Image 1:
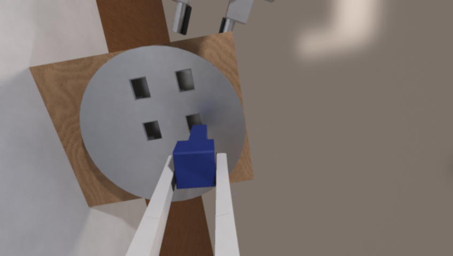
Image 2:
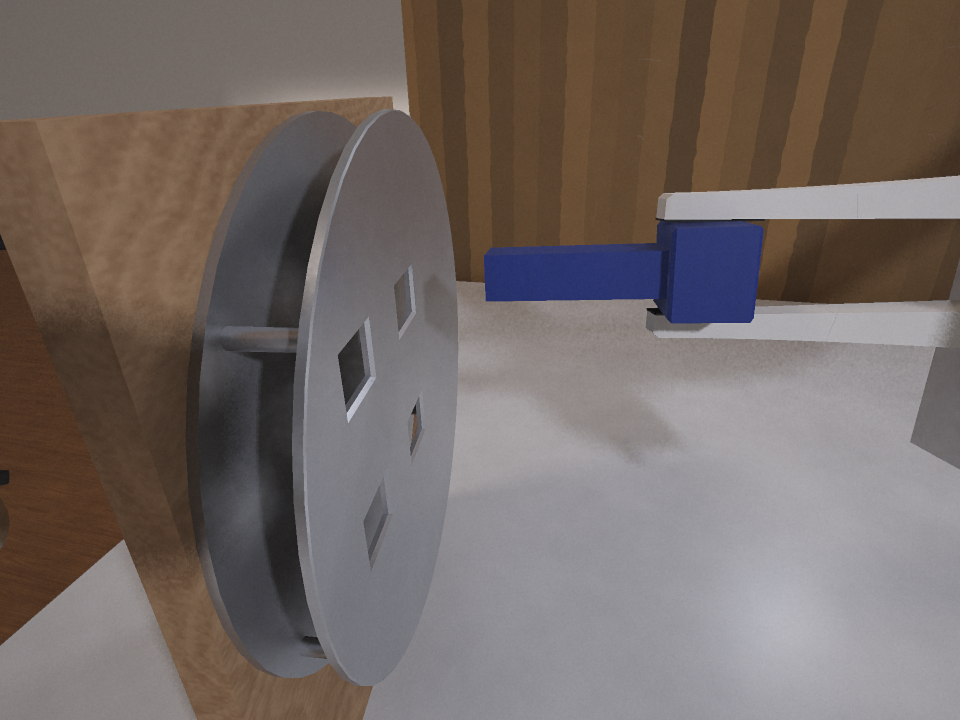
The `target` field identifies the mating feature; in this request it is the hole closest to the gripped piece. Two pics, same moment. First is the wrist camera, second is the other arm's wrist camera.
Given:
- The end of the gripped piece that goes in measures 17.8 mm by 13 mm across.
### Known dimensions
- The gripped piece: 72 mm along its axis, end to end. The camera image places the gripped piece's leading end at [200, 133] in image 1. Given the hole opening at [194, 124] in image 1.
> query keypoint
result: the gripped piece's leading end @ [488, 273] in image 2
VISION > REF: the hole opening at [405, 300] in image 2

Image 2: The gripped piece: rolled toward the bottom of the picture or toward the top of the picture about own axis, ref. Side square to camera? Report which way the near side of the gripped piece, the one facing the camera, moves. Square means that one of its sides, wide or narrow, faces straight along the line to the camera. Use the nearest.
Down
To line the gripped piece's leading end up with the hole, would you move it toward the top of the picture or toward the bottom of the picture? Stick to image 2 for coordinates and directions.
Down
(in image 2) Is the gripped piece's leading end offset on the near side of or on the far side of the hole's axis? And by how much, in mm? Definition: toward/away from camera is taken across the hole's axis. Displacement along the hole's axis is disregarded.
1.1 mm to the far side
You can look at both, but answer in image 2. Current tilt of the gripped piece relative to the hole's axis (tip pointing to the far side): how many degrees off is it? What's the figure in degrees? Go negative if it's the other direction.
1
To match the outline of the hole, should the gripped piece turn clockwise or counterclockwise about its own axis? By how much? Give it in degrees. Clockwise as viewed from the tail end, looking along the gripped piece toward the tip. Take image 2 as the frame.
8° counterclockwise
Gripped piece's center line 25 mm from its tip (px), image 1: [199, 143]
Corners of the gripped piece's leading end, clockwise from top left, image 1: [192, 125], [206, 124], [207, 142], [194, 143]
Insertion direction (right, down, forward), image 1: [-0.04, -0.29, 0.96]
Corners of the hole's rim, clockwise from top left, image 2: [411, 267], [414, 311], [399, 335], [395, 287]
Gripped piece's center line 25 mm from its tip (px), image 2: [574, 271]
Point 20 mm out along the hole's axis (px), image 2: [471, 301]
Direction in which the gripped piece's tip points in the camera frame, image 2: [-0.99, 0.00, 0.14]
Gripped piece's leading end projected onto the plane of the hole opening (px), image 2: [406, 272]
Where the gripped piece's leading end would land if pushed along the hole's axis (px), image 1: [202, 126]
